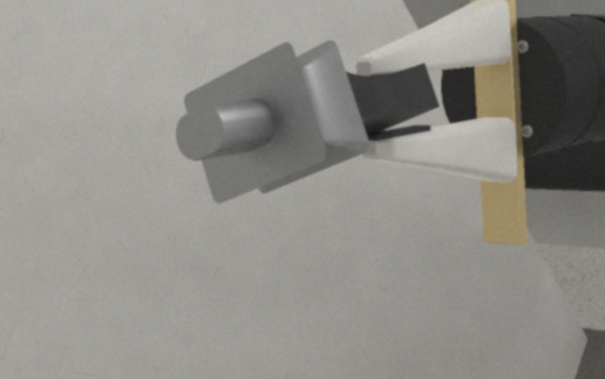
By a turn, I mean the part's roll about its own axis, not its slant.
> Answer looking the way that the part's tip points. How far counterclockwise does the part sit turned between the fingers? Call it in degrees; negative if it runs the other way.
-19
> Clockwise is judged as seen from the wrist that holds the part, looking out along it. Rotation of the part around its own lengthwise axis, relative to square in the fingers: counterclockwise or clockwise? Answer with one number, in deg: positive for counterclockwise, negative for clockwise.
-19
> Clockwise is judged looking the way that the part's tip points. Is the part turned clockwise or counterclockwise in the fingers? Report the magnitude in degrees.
19° clockwise
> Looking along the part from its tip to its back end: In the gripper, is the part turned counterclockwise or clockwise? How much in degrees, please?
19° counterclockwise
